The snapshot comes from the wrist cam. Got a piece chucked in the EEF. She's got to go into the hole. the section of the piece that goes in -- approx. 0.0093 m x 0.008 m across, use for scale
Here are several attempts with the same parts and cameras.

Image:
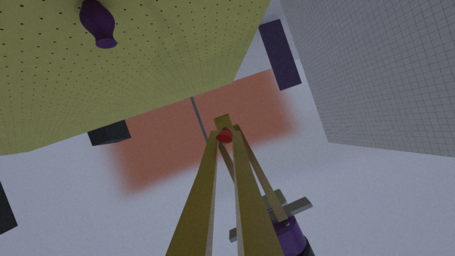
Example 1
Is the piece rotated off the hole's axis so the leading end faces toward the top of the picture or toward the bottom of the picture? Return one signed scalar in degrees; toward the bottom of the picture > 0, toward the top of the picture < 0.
+6.8
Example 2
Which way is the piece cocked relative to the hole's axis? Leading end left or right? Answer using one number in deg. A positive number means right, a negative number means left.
+2.0
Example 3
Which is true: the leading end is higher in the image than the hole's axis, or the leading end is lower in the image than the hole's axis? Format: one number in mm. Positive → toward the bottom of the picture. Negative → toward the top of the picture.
-1.4

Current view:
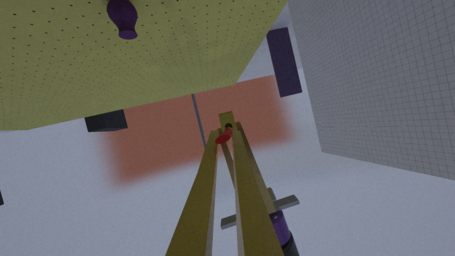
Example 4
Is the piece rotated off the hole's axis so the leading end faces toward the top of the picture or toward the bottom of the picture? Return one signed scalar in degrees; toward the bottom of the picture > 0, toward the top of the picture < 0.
+5.9
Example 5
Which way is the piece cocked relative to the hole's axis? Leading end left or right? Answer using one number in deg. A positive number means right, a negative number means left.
+4.2
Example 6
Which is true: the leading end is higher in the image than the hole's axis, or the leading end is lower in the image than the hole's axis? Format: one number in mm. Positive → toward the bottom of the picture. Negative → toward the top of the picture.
+0.2

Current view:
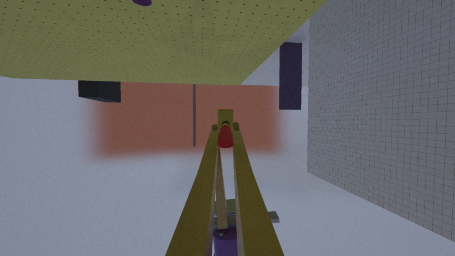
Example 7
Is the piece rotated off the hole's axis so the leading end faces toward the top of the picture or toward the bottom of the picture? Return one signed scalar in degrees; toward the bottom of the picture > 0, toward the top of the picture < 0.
0.0
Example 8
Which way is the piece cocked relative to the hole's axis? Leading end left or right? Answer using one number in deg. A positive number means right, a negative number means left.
0.0
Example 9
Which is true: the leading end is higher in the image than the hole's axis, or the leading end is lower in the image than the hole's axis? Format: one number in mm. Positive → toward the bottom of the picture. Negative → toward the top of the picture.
0.0

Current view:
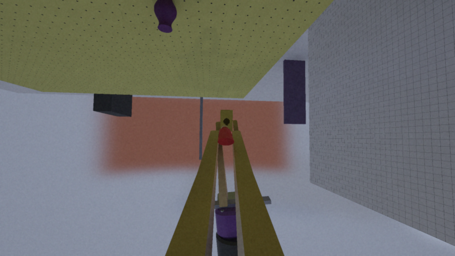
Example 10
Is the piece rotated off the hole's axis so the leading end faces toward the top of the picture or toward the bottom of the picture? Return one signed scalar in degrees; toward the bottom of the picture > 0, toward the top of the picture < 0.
-1.8
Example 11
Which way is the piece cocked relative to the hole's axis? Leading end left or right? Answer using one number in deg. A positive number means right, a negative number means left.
-2.9
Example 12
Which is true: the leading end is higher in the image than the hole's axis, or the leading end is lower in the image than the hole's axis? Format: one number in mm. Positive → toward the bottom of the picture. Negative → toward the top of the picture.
+4.9

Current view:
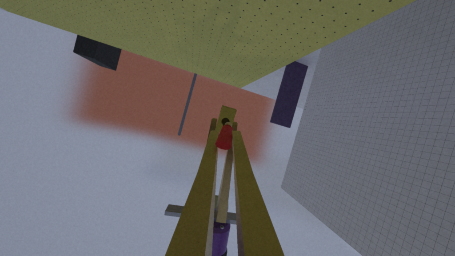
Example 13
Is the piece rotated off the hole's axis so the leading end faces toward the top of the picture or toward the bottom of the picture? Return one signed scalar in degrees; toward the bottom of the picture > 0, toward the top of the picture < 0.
-1.2
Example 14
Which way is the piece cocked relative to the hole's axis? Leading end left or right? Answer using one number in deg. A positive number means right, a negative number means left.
+4.8
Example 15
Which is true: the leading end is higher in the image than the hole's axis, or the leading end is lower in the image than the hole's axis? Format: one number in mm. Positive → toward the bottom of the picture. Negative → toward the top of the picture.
+1.7

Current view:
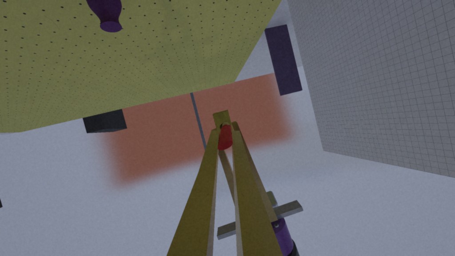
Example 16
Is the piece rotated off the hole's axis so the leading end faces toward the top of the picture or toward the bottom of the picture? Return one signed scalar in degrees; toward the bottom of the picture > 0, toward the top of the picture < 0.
-1.3
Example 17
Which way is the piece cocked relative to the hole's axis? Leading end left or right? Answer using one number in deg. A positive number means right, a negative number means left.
+0.4
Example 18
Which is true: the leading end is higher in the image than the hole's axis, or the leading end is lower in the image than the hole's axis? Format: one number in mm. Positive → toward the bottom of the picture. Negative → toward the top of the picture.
-2.7
